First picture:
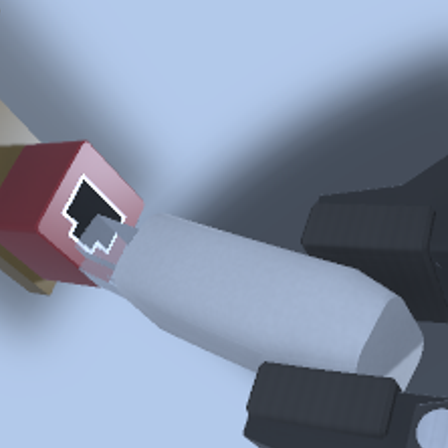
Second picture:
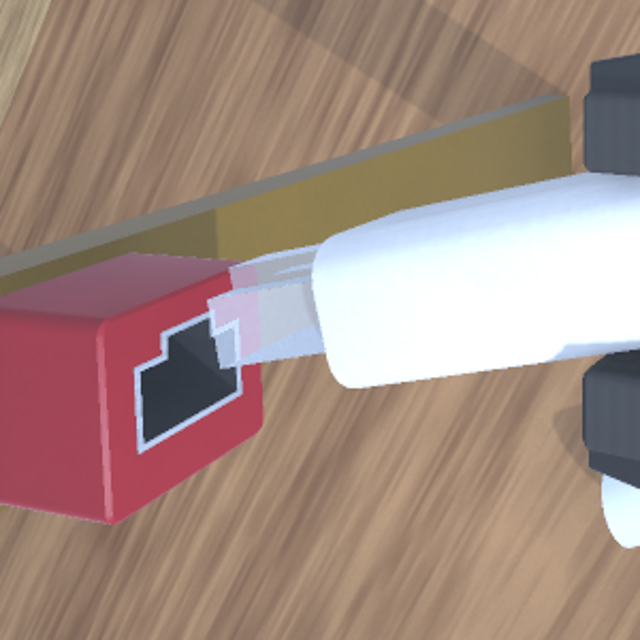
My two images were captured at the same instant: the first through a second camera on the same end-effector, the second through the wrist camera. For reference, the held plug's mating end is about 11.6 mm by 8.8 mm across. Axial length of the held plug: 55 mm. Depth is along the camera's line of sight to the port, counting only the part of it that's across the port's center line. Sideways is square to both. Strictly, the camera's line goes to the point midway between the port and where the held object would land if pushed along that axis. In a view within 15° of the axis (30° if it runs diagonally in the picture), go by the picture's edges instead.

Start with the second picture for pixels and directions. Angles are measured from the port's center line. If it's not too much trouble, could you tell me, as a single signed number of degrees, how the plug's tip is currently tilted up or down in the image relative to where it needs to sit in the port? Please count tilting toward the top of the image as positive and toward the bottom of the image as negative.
-11°
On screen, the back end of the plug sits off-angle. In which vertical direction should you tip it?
Down
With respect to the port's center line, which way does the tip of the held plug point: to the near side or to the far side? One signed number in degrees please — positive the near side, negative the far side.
-5
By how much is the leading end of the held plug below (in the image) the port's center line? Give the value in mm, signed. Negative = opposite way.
-7.0
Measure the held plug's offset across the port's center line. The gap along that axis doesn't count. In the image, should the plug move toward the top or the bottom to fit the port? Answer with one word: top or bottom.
bottom
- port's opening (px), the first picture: (95, 215)
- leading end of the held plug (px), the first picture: (105, 249)
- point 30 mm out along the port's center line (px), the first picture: (228, 219)
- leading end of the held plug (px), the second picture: (256, 315)
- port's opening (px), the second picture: (191, 382)
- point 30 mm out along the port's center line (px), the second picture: (445, 413)
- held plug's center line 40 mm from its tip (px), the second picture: (611, 253)
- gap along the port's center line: 7.9 mm
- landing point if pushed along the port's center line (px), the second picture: (194, 309)
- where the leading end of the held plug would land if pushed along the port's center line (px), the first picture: (74, 247)
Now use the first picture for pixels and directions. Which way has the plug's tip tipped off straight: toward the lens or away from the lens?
Away from the lens, by 6°.
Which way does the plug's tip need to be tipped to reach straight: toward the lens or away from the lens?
Toward the lens, by 6°.
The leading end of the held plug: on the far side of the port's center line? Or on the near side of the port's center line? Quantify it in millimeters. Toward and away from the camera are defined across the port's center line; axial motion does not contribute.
near side, 4.5 mm
